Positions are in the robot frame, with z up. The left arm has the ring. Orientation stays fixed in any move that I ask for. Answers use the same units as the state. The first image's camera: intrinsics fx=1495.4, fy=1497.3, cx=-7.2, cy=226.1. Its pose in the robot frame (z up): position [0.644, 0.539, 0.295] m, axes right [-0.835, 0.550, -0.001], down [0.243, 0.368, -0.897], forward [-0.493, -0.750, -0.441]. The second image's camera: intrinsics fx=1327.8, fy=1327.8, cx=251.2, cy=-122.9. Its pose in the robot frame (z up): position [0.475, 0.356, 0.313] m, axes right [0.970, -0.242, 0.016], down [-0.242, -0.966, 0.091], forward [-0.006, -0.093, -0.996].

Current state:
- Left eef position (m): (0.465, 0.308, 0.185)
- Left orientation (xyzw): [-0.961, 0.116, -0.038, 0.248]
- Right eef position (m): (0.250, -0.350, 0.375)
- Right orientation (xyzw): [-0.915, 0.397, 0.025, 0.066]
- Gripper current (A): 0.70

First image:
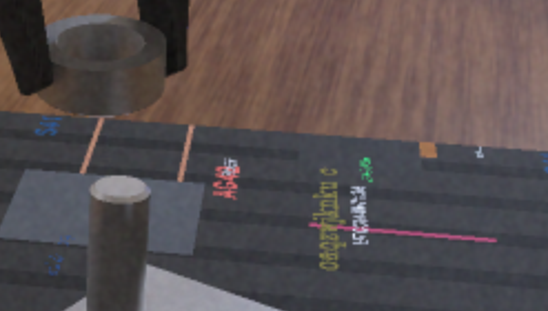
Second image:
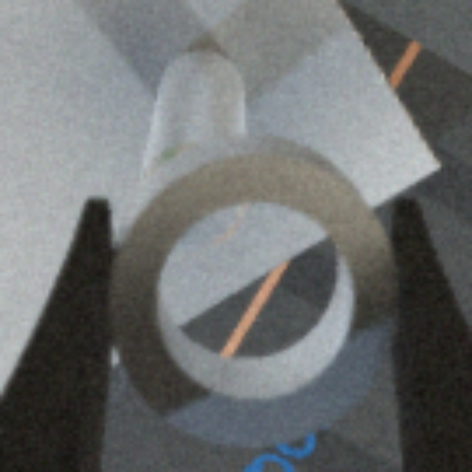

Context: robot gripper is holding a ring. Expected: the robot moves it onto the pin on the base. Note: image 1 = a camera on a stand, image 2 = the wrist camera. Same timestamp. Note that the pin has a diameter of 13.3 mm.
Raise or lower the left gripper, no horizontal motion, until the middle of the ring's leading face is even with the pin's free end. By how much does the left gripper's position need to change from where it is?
(0.000, 0.000, -0.024)
